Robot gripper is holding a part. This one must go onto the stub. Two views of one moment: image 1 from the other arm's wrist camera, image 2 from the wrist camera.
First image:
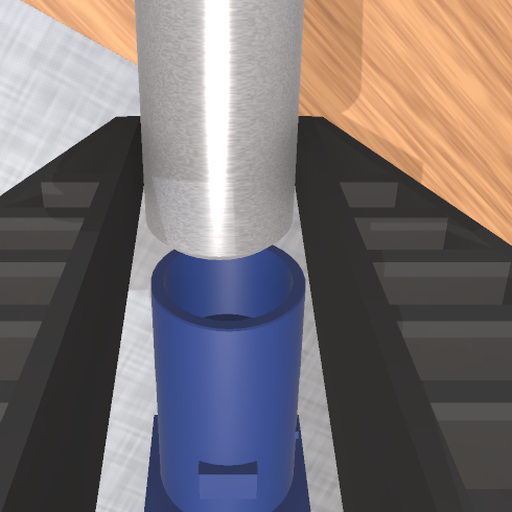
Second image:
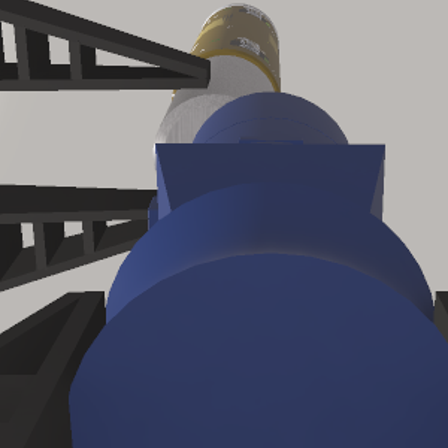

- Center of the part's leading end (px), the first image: (228, 277)
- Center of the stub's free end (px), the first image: (219, 224)
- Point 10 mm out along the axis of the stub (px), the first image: (219, 274)
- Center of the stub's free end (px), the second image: (215, 159)
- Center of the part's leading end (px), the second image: (270, 176)
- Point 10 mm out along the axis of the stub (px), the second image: (212, 173)
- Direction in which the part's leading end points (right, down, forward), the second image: [-0.04, -0.39, 0.92]
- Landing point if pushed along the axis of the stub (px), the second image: (270, 151)
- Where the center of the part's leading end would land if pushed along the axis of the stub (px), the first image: (228, 192)

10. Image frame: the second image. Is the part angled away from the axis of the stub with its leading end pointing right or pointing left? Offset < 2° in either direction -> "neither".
neither

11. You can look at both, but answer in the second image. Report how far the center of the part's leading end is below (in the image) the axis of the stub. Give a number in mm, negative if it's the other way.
-1

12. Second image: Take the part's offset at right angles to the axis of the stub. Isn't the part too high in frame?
Yes
